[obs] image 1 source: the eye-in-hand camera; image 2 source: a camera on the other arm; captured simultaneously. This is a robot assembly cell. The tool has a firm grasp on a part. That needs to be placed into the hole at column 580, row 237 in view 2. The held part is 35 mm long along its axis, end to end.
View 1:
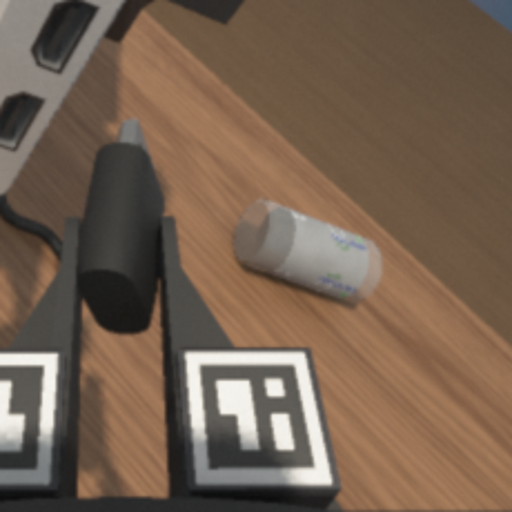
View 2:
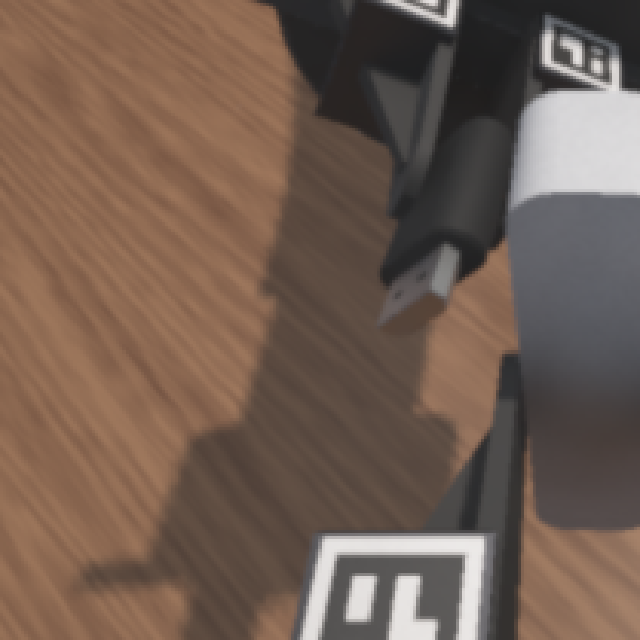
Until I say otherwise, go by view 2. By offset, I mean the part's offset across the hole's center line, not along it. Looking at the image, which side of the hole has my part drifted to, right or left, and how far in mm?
Left, 20.4 mm

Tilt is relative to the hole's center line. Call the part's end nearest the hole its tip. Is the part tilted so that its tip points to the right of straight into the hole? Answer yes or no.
no

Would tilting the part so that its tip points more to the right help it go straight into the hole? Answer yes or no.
yes

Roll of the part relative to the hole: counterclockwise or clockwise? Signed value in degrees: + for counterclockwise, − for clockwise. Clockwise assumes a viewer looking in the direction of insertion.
42

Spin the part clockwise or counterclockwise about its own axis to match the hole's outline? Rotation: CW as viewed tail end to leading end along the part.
clockwise

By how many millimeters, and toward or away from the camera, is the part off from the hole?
21.4 mm away from the camera.
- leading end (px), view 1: (135, 145)
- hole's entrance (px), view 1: (60, 35)
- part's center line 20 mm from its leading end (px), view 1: (124, 226)
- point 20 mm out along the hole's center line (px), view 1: (49, 119)
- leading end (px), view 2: (414, 316)
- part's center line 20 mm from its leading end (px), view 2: (448, 217)
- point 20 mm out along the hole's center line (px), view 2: (584, 134)
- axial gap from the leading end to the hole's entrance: 0.6 mm
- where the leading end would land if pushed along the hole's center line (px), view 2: (414, 320)
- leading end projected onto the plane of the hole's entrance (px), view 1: (135, 142)

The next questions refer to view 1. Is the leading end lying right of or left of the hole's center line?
right

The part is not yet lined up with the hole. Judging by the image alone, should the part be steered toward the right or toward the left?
Toward the left

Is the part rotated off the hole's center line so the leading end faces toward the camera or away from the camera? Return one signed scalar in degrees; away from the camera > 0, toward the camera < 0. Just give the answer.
2

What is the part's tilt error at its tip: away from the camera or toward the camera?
The tip is off by 2° away from the camera.

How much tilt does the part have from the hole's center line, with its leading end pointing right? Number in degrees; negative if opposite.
6
